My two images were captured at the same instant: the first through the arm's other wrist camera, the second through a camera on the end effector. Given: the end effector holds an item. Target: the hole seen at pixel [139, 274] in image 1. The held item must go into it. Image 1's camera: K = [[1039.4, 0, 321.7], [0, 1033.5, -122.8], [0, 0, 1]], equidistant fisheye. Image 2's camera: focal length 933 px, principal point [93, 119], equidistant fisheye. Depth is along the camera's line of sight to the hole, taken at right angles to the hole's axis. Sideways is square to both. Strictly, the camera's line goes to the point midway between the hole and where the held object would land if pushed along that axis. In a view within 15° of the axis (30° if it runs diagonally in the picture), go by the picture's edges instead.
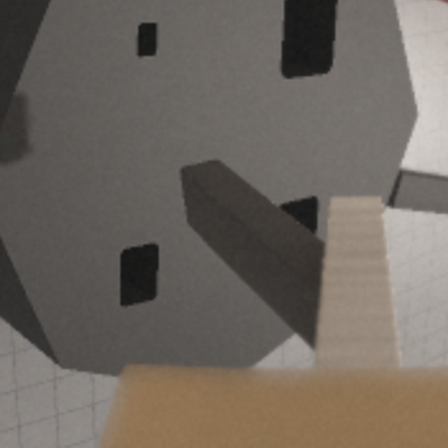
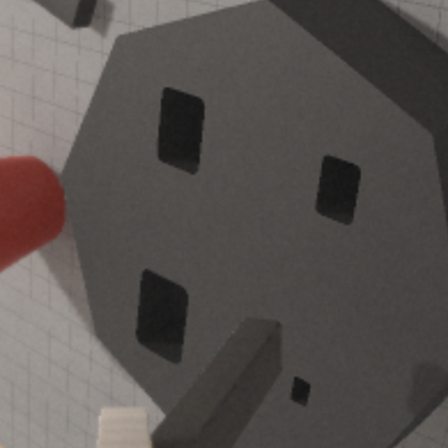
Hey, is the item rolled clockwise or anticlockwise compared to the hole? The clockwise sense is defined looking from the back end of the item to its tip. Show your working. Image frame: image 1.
Across its tip, its midline runs from [183, 197] to [223, 187]
Matched to the hole, that would run from [182, 193] to [223, 190]
So it's rolled about 10° anticlockwise
Final answer: anticlockwise
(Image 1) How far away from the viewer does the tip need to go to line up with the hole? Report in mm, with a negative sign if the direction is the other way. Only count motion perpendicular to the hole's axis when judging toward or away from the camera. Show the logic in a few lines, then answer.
Image 1: tip at [203, 192], hole at [139, 274]
Image 2: tip at [263, 344], hole at [337, 190]
Let g be the gap along the axis, d the offset away from image 1's camera, and s the offset downward in image 1
s ≈ -16.6 mm
In image 1 it looks 1.5 mm out along the axis: 0.66 g + 0.75 d + 0.05 s = 1.5
In image 2 it looks 17.8 mm across the axis (down is positive): -0.95 d - 0.3 s = 17.8
Solving: g = 18.9 mm, d = -13.5 mm
Final answer: 13.5
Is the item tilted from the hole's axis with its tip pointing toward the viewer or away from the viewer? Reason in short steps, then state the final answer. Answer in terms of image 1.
Tip at [203, 192]
30 mm back along its center line: [286, 266]
If it were straight, that would be at [348, 256]
The difference has a component of 41.3 px toward the viewer
At about 5.26 px/mm, that's 41.3 / 5.26 = 7.9 mm
Its back end leans asin(7.9 / 30) = 15° that way, so its tip points away from the viewer
Final answer: away
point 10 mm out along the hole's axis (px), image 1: [174, 296]
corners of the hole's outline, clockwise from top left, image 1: [120, 249], [158, 241], [157, 299], [119, 308]
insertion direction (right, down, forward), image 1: [-0.69, -0.06, 0.72]
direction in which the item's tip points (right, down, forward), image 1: [-0.44, -0.04, 0.90]
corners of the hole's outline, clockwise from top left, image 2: [323, 152], [362, 166], [351, 227], [314, 212]
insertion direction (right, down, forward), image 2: [0.72, -0.18, 0.67]
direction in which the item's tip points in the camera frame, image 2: [0.48, -0.27, 0.84]
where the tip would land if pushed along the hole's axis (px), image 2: [328, 305]
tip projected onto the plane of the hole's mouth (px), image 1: [131, 158]
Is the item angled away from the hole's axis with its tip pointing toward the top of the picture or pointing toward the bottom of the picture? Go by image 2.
up
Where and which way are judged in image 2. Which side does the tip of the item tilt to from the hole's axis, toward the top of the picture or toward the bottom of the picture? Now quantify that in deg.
up, 13 deg
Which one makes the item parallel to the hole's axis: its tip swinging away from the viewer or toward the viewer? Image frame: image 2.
toward
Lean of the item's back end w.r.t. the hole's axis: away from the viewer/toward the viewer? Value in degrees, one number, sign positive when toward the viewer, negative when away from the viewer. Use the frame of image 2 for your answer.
13
